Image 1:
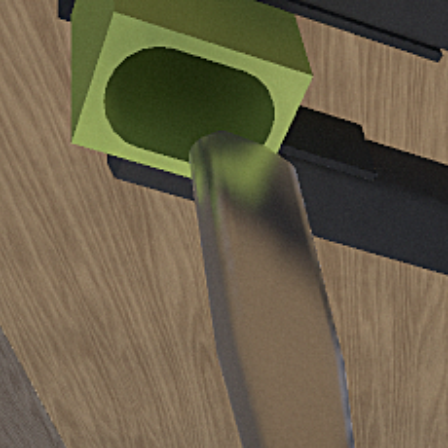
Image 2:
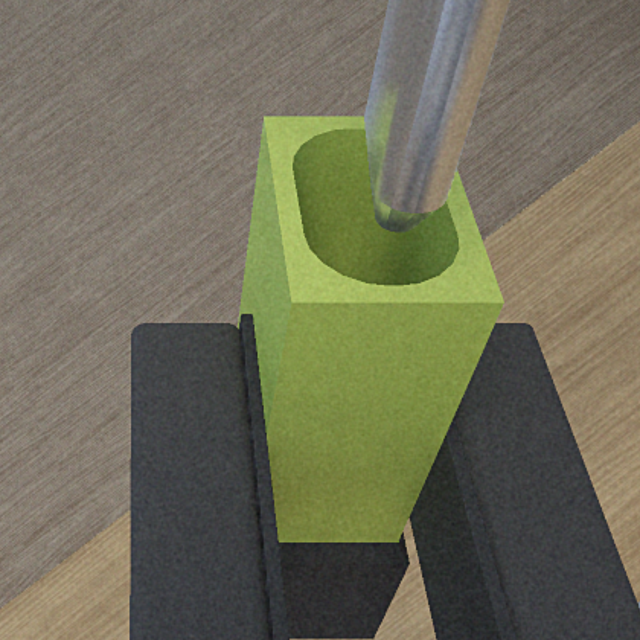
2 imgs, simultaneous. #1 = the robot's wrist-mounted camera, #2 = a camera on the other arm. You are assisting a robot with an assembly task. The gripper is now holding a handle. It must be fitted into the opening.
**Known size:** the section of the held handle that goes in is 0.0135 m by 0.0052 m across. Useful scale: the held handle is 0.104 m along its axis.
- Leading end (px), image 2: [392, 197]
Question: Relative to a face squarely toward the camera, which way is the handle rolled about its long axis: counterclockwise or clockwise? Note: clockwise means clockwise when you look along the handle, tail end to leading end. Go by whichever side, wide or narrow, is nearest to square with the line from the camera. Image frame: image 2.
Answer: Counterclockwise
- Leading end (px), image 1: [239, 149]
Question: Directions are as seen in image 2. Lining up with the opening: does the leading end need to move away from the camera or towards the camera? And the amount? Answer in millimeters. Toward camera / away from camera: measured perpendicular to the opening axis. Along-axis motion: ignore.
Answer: 6.0 mm away
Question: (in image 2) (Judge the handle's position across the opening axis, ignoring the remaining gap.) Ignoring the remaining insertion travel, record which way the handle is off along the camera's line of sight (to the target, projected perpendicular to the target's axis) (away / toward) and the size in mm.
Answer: Toward, 6.0 mm
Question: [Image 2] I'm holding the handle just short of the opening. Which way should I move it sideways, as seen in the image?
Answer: Left.
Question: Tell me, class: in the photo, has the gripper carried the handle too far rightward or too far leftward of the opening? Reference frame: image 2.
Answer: It has carried it too far rightward.
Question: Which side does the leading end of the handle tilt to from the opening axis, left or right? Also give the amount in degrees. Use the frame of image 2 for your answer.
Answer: 0.6° right
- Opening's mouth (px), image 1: [189, 110]
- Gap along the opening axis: 5.2 mm
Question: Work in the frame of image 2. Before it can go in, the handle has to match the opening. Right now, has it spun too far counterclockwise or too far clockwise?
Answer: clockwise
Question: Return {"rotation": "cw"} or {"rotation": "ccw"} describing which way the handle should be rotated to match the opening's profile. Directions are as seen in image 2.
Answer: {"rotation": "ccw"}
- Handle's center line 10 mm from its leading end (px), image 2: [423, 78]
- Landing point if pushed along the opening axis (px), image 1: [235, 128]
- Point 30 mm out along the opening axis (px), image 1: [209, 250]
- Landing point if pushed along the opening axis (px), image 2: [378, 249]
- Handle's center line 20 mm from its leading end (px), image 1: [259, 247]
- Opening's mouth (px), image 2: [372, 200]
